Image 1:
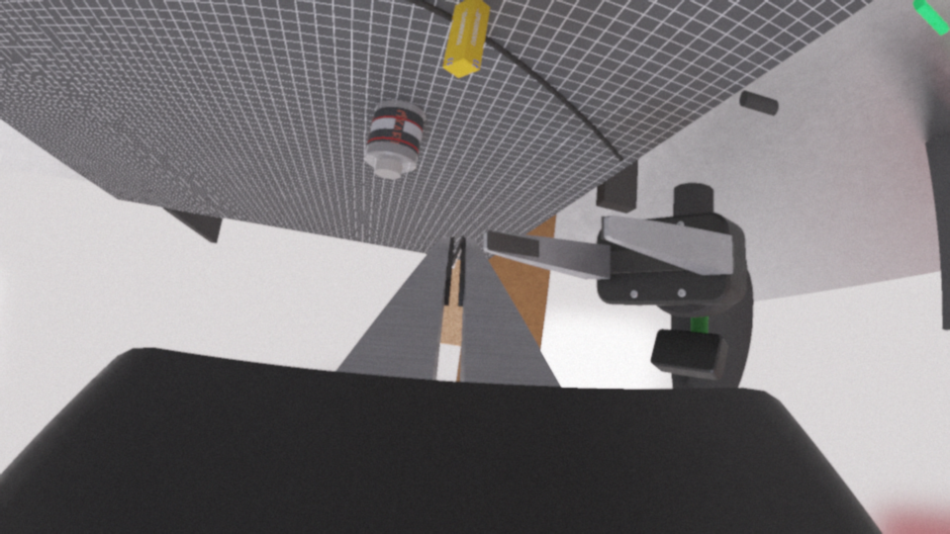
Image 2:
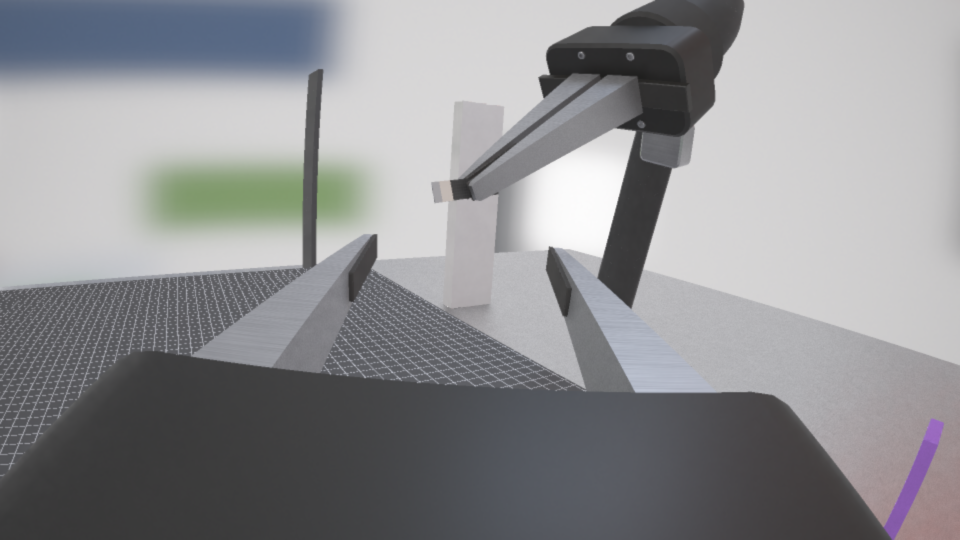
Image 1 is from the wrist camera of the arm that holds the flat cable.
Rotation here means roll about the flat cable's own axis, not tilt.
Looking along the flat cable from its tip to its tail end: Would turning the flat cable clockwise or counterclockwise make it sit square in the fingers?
Clockwise
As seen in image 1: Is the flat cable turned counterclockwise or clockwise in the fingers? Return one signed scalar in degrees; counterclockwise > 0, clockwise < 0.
-18
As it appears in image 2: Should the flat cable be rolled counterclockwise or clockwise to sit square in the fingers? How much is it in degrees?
Clockwise, 18°
